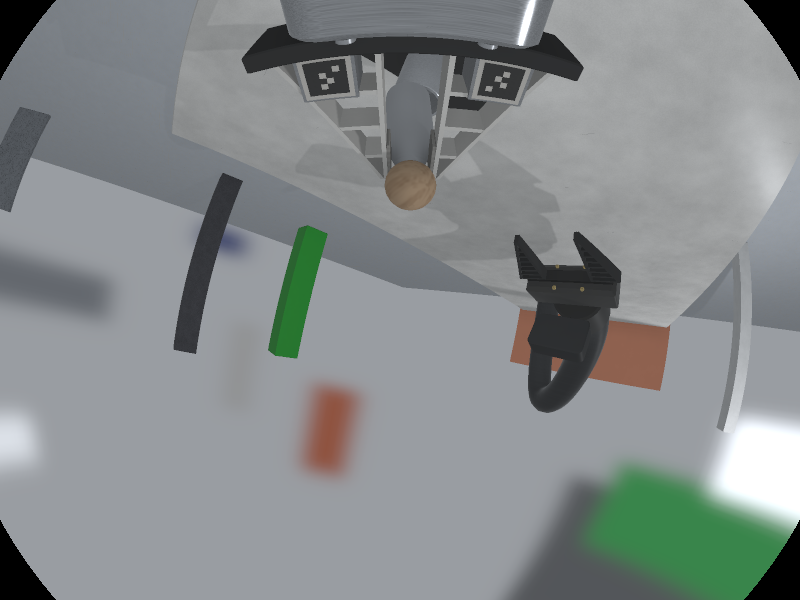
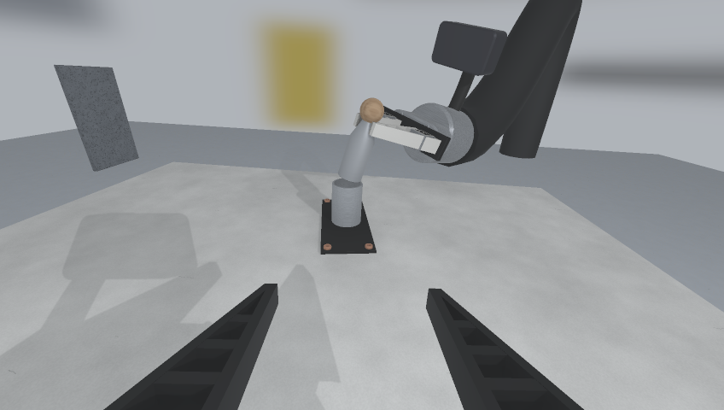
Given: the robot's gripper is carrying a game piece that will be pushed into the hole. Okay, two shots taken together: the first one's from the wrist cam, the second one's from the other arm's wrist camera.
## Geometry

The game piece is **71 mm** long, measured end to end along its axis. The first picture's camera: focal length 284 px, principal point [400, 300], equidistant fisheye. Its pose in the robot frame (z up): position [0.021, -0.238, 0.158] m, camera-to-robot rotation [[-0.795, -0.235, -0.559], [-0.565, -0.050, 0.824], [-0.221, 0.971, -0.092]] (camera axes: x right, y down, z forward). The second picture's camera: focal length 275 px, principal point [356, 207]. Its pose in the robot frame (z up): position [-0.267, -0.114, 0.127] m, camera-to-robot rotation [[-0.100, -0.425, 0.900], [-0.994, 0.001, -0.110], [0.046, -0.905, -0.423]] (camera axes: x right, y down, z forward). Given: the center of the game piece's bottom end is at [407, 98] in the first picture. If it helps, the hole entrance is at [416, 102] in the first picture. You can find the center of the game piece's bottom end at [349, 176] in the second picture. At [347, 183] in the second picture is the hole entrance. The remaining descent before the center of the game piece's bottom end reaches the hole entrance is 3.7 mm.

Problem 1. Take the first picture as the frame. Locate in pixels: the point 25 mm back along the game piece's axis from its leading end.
[408, 126]
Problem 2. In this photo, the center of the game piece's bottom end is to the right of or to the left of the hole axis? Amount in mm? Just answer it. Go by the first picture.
4.9 mm left
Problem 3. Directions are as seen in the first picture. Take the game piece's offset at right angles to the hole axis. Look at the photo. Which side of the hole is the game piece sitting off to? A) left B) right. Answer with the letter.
A
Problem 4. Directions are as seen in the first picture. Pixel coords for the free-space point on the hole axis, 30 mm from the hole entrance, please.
[404, 141]
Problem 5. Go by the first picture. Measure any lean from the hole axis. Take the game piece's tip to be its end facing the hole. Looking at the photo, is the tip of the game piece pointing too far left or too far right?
It's pointing too far left.
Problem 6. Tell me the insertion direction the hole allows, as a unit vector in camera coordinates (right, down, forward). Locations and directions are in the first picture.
[0.22, -0.97, 0.09]
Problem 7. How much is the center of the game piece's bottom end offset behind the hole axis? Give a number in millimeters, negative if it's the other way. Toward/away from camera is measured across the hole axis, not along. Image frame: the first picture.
-4.7
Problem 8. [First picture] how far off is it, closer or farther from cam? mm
closer, 4.7 mm
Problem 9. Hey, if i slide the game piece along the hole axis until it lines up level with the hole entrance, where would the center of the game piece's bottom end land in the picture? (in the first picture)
[409, 93]
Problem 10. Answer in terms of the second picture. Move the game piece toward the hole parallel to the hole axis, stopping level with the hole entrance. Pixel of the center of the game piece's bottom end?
[349, 180]
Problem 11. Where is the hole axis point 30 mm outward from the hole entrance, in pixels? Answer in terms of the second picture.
[348, 150]
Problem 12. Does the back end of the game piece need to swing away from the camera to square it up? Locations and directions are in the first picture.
Yes
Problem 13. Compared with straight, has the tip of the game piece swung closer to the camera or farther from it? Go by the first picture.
farther
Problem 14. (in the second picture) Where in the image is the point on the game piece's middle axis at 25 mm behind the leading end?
[357, 151]
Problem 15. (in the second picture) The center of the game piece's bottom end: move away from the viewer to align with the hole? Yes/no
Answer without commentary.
no
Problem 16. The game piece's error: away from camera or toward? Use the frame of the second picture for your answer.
Away from the camera.
